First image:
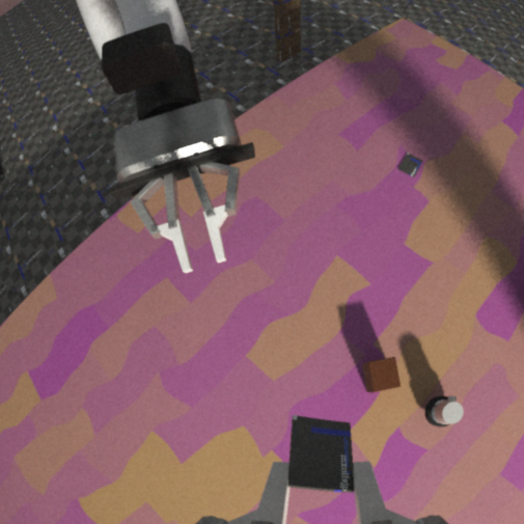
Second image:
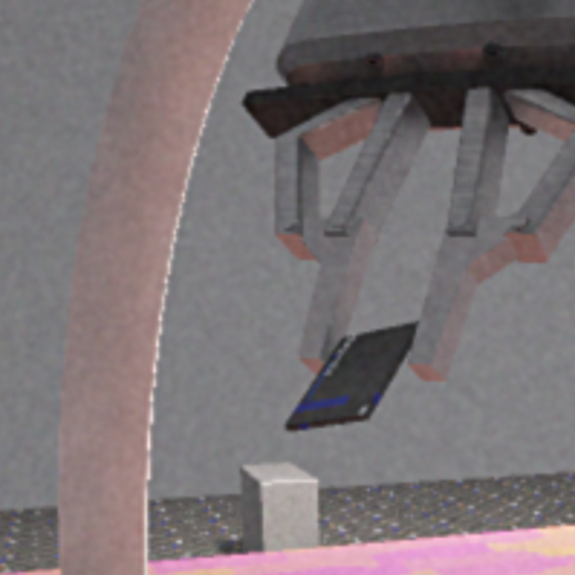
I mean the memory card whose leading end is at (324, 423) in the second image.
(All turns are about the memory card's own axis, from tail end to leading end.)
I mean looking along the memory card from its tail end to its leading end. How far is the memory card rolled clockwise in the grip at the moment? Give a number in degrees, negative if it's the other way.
15

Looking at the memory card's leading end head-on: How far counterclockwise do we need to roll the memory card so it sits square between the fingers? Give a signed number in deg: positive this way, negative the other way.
-15

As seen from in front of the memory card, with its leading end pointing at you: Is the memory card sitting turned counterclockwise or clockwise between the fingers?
counterclockwise
